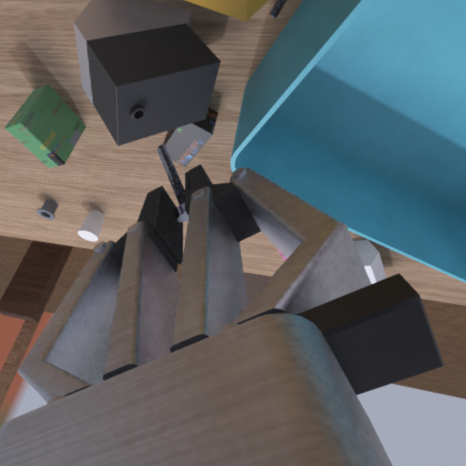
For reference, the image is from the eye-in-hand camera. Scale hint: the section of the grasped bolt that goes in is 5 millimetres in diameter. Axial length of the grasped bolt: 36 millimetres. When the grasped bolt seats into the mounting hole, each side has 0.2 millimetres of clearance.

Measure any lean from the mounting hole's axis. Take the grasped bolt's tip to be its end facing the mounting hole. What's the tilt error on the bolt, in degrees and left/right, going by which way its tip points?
10° right
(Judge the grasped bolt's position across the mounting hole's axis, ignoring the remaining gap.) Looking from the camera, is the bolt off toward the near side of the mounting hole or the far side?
Near side
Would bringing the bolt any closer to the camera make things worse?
Yes
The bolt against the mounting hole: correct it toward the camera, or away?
away
